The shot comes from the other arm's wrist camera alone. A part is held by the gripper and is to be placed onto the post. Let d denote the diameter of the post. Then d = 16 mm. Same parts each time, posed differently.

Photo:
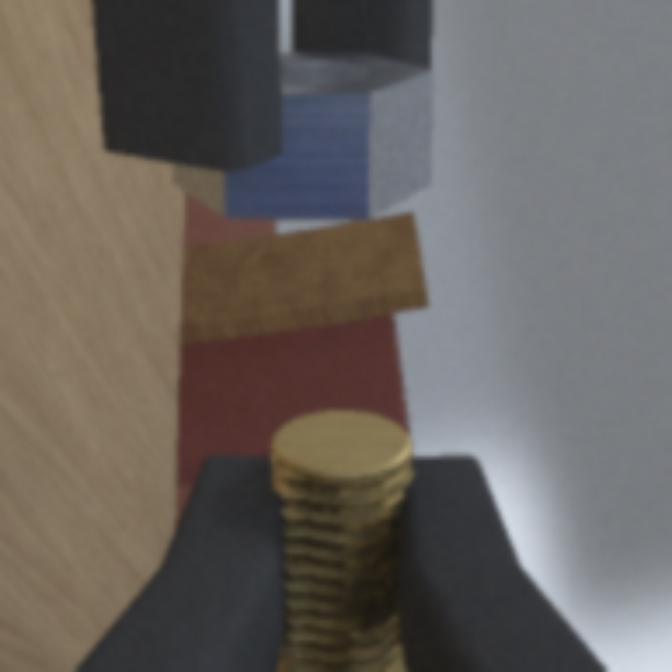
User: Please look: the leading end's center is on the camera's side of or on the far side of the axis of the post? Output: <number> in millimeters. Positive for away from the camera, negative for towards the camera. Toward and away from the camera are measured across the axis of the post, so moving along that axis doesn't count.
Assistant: 11
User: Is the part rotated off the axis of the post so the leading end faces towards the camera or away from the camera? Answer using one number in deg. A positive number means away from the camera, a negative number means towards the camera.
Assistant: 0
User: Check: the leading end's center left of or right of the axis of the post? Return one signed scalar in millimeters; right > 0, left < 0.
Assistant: -4
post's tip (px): (341, 440)
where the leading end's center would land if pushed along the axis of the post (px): (303, 396)

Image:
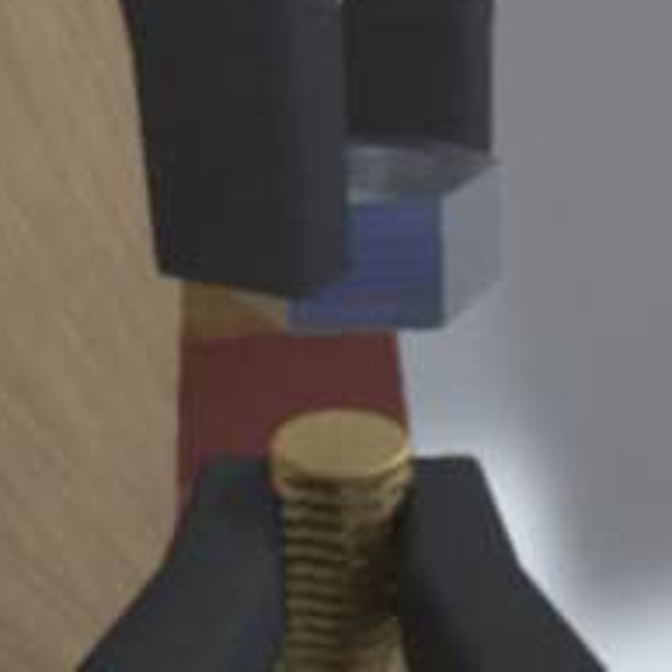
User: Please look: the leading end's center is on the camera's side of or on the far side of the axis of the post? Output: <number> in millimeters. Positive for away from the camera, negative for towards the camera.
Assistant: 1
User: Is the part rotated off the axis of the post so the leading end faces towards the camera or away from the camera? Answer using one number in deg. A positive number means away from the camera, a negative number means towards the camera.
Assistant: 0
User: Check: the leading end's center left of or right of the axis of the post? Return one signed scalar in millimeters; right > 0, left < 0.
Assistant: 2
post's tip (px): (341, 440)
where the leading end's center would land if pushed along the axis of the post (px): (363, 434)

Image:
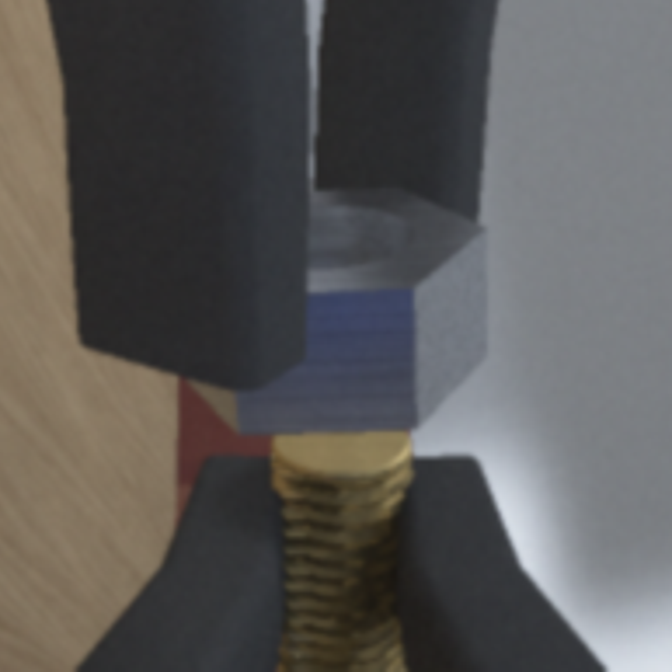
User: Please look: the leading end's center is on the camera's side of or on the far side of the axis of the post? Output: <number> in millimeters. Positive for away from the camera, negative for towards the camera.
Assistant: -15
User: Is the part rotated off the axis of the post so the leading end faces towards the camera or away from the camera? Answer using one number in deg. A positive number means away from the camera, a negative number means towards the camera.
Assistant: 2
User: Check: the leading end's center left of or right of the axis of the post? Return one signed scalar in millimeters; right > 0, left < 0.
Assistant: -1
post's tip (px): (341, 440)
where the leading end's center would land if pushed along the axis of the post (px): (329, 509)

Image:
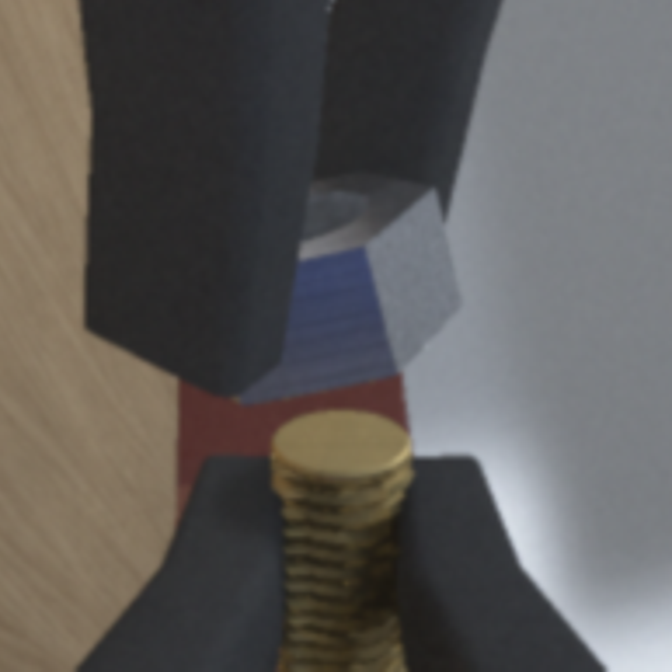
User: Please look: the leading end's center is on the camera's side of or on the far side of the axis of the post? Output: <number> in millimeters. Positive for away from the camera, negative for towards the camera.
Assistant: -4
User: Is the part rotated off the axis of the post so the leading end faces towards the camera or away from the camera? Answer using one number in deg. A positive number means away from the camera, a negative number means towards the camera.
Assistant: 0
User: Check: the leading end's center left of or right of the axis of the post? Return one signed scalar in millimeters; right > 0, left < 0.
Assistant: -2
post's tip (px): (341, 440)
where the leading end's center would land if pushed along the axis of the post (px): (323, 457)

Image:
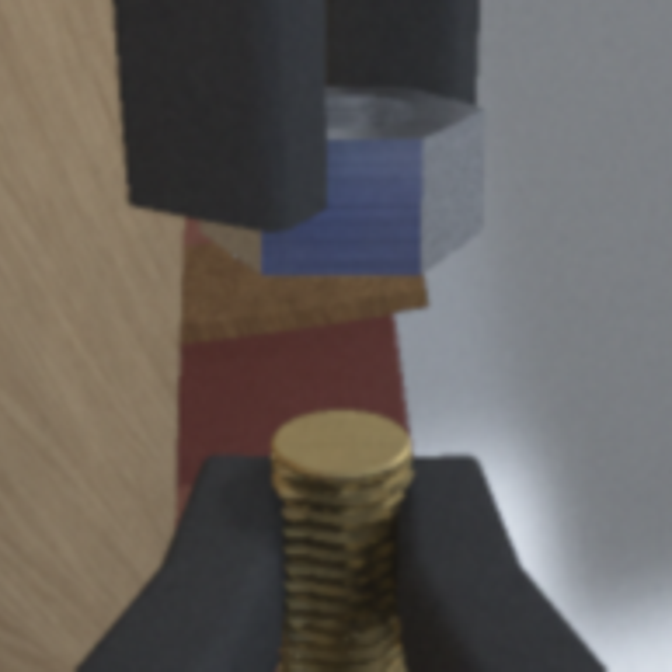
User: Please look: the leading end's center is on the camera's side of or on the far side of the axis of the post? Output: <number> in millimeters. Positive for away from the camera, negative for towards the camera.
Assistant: 0
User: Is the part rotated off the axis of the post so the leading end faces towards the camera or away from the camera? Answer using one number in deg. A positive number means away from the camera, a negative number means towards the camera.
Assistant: 0
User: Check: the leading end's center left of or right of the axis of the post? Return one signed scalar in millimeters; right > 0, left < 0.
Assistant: 0
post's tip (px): (341, 440)
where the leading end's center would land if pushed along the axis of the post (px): (341, 440)

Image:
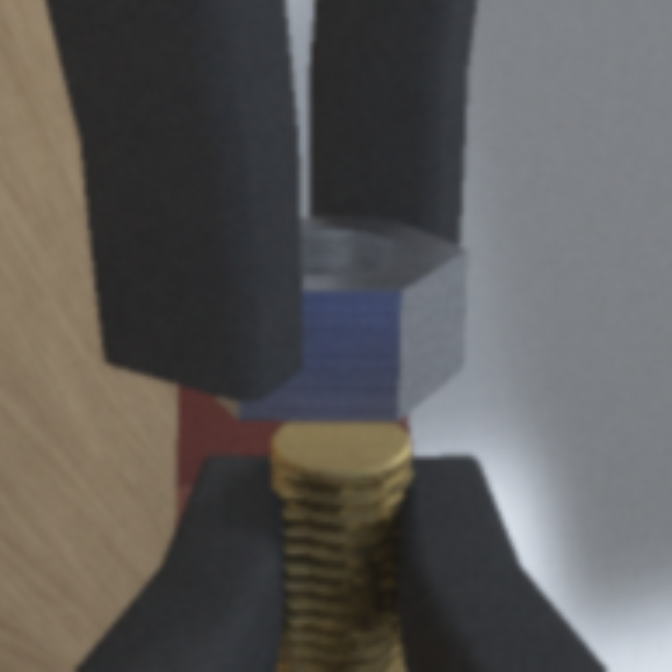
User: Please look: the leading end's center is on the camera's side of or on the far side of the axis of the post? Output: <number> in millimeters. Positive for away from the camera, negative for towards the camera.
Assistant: -5
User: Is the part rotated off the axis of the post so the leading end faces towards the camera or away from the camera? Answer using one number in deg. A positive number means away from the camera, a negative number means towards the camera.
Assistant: -2
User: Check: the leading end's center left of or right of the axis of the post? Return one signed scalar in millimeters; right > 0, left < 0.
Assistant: -2
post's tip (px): (341, 440)
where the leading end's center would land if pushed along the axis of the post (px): (321, 460)

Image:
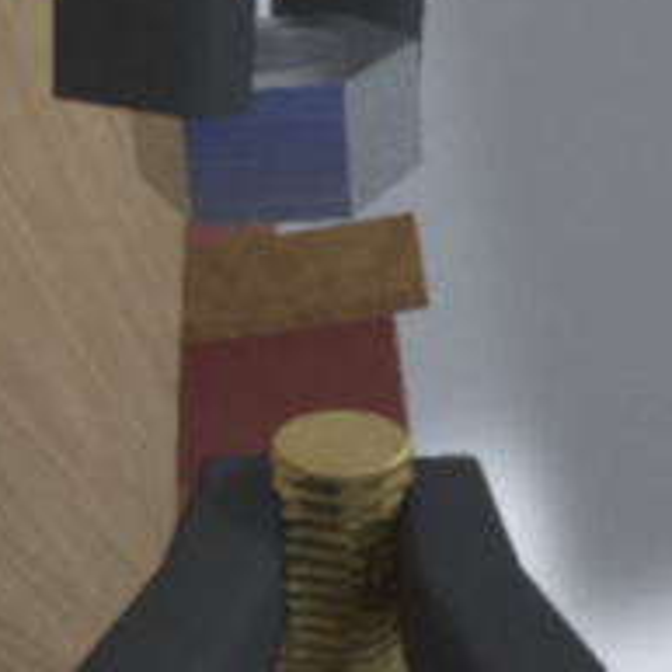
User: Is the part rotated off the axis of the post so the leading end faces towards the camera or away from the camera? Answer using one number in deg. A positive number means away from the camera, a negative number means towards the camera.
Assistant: 7
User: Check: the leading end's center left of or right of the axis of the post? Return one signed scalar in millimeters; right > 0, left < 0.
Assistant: -6
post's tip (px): (341, 440)
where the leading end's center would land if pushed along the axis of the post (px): (282, 439)

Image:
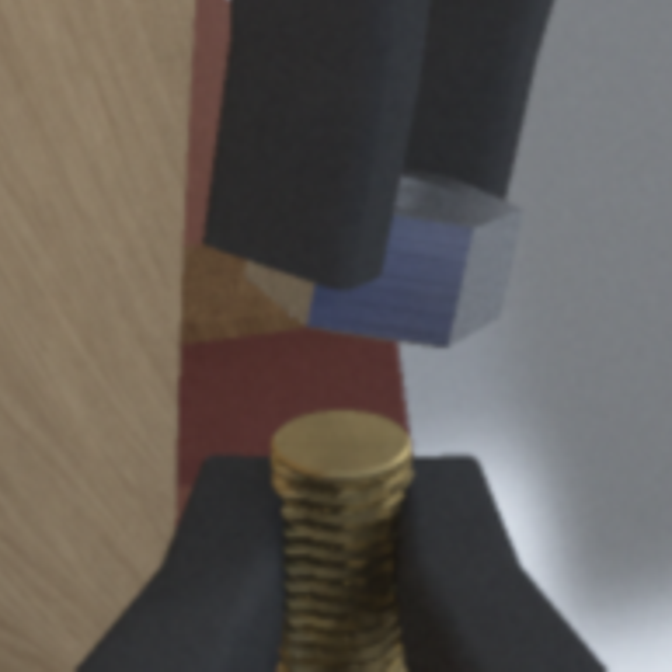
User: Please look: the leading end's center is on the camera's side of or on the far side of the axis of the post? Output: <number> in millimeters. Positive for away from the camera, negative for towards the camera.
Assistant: 8
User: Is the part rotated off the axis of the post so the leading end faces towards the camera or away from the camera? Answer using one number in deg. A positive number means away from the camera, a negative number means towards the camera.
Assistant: -4
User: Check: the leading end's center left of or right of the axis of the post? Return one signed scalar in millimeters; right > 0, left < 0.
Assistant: 3
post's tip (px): (341, 440)
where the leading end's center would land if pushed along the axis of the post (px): (372, 406)
